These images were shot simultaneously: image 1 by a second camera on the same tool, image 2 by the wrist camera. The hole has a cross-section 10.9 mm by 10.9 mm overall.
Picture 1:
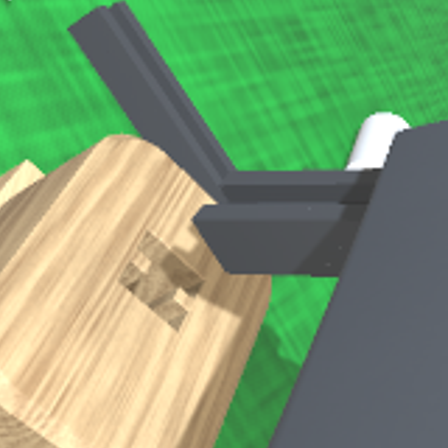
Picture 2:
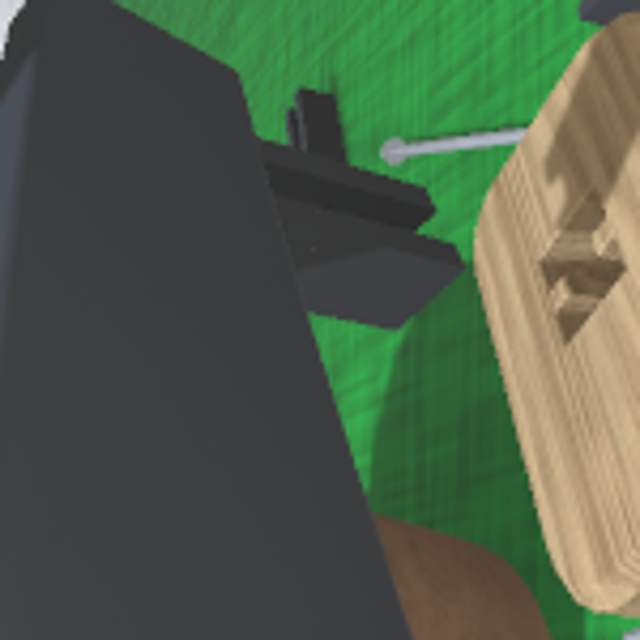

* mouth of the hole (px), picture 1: (164, 280)
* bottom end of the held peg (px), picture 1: (225, 222)
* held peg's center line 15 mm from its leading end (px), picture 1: (320, 223)
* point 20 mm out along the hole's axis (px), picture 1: (269, 224)
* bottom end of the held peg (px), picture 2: (413, 259)
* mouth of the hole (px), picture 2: (578, 264)
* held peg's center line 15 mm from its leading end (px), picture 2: (295, 229)
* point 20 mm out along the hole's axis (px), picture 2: (379, 224)
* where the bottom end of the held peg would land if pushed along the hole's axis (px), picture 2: (561, 289)
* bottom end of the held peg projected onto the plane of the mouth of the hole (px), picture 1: (146, 265)
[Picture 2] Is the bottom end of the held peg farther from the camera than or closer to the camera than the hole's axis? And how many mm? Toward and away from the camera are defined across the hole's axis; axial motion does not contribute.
farther, 2.1 mm
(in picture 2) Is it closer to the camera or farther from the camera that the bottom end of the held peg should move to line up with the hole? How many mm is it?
closer, 2.1 mm
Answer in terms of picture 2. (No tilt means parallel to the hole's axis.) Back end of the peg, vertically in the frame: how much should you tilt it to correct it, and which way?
2°, down
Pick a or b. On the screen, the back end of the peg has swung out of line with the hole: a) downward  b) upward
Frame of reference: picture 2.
b
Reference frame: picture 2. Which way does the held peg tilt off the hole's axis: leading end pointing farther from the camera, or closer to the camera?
farther
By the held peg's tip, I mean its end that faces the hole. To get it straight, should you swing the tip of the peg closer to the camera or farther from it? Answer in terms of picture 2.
closer
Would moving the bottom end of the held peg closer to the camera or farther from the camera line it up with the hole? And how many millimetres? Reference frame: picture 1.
farther, 1.5 mm
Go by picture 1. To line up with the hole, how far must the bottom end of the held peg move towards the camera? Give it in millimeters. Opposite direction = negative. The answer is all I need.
-1.5
